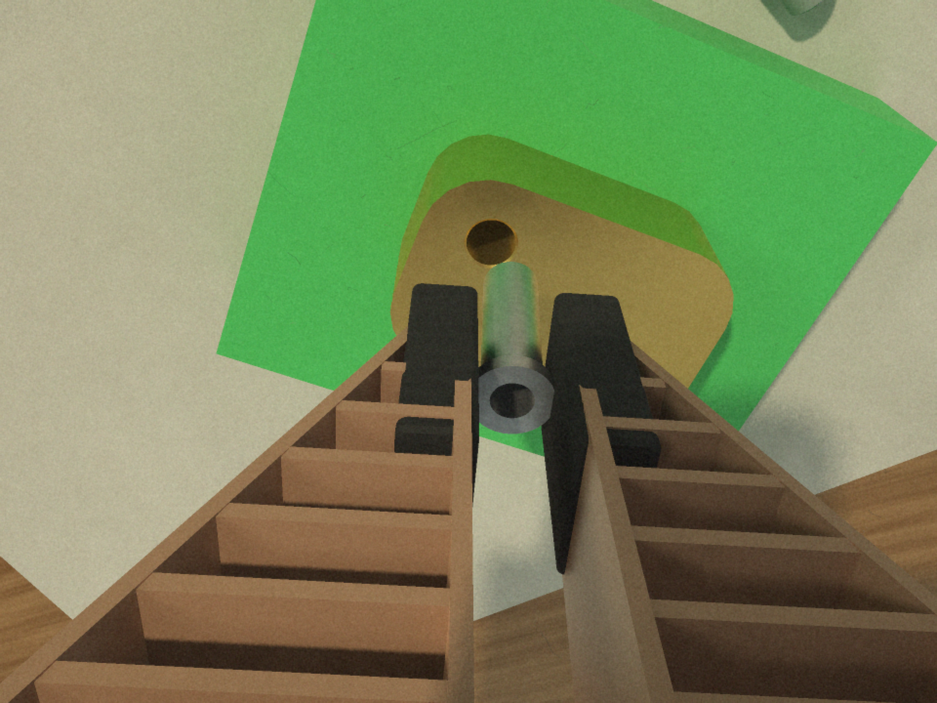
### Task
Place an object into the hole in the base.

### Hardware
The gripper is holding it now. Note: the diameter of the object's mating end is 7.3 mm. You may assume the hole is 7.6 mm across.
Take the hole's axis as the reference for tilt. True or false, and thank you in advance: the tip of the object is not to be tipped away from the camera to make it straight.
False

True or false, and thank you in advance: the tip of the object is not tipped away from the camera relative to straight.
True

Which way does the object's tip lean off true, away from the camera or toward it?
Toward

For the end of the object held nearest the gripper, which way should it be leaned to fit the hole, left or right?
right

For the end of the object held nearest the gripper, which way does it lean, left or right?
left

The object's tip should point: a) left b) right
a

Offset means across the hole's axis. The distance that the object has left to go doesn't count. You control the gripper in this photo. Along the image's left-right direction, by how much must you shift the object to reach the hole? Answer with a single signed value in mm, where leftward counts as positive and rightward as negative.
+2 mm

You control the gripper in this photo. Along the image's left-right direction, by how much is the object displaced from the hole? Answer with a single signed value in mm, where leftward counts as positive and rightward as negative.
-2 mm

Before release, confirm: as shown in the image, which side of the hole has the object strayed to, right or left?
Right

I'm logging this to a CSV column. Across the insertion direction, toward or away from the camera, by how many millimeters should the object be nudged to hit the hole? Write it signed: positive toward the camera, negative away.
-2

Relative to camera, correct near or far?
Far
